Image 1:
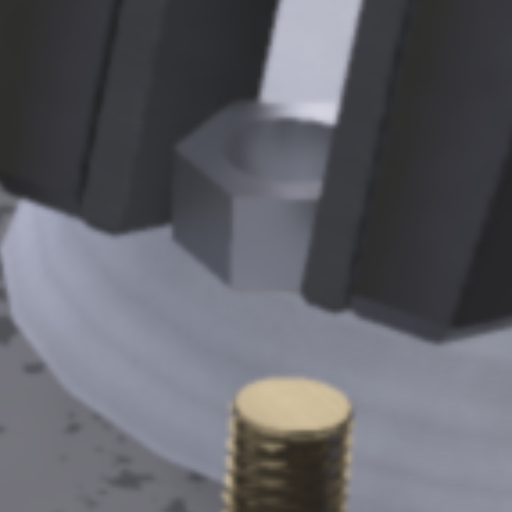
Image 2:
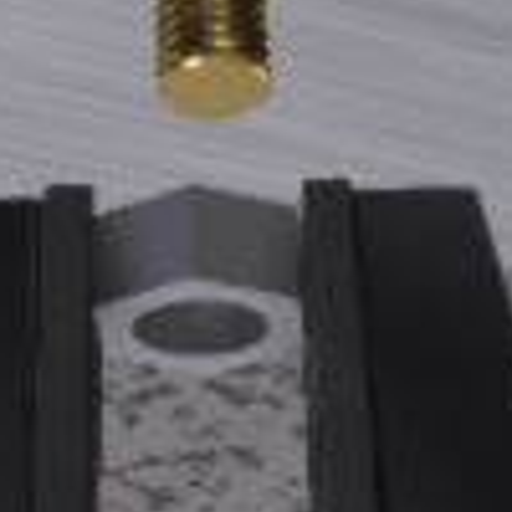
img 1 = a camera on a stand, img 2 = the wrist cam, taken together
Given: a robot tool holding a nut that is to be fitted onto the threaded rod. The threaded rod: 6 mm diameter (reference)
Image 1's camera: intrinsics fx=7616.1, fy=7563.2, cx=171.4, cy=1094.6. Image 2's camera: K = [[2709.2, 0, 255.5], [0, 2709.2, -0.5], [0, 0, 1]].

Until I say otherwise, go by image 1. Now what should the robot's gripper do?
Swing the nut's tail end 2 deg right and 2 deg to the far side, pivoting on its leading end. Shift the nut 1 mm right and 1 mm to the near side. Then slide it straight on.
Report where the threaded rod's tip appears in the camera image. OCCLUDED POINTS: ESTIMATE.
[293, 404]
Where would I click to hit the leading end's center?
[289, 246]
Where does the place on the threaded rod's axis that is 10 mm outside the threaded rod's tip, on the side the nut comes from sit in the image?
[307, 215]
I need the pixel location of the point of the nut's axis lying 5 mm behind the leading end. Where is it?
[292, 151]
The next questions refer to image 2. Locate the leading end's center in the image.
[199, 231]
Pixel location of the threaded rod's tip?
[214, 91]
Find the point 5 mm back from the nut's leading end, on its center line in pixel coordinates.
[200, 326]
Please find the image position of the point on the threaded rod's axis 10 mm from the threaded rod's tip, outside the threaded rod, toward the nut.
[220, 268]
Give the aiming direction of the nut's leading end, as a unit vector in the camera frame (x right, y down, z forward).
[-0.02, -0.86, 0.52]
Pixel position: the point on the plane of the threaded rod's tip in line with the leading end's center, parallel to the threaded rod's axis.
[196, 90]
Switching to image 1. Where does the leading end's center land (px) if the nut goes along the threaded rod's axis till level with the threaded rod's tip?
[277, 397]
